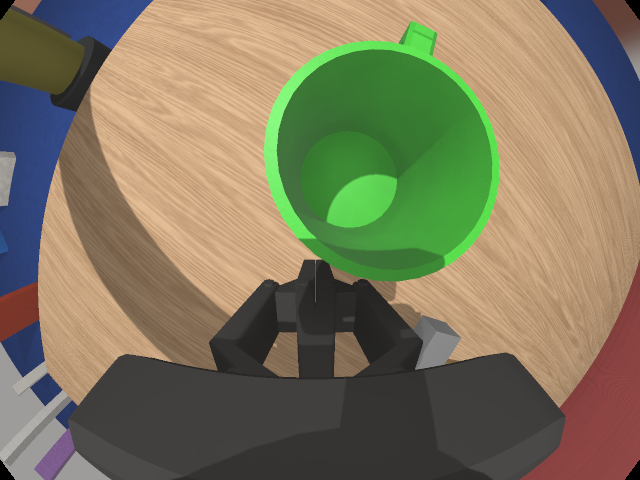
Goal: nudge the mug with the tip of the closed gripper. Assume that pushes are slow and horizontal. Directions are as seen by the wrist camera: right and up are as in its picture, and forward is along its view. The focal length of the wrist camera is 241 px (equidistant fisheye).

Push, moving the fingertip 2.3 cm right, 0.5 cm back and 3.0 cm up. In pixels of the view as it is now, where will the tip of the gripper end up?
(356, 224)

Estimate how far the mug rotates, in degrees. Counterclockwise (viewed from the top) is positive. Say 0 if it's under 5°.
16
